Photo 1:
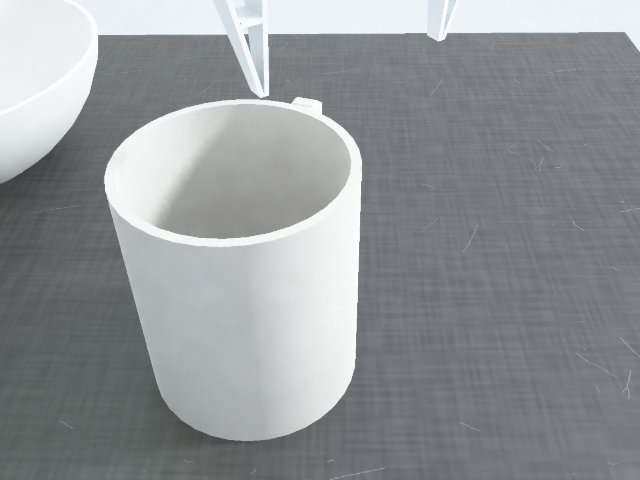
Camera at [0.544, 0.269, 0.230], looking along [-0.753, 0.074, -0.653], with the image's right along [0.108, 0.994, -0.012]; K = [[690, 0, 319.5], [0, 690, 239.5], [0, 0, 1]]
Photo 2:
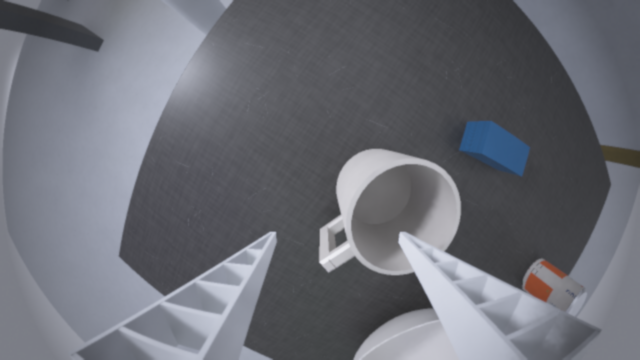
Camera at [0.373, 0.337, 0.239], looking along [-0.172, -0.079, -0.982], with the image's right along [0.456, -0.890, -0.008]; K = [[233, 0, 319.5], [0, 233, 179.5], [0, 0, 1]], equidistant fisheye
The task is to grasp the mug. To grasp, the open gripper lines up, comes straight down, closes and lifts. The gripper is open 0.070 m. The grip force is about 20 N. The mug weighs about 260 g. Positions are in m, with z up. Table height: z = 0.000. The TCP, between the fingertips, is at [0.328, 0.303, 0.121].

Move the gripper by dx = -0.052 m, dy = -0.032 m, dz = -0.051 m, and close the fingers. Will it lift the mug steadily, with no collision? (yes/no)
no

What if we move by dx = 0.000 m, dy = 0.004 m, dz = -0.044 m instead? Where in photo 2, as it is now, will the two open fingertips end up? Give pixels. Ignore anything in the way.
[282, 210] and [377, 210]

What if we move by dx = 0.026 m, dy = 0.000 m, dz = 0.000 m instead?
[296, 197] and [423, 197]

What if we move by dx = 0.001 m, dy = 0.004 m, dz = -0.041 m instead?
[282, 210] and [378, 211]

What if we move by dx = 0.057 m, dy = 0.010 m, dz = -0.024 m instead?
[308, 136] and [418, 139]

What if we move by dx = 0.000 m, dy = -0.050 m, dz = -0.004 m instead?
[352, 267] and [452, 260]

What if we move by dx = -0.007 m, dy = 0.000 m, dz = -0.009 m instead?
[274, 240] and [388, 241]

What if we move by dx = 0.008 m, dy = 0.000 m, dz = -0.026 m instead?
[288, 210] and [394, 210]

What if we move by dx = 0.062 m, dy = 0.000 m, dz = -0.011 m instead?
[326, 136] and [442, 141]
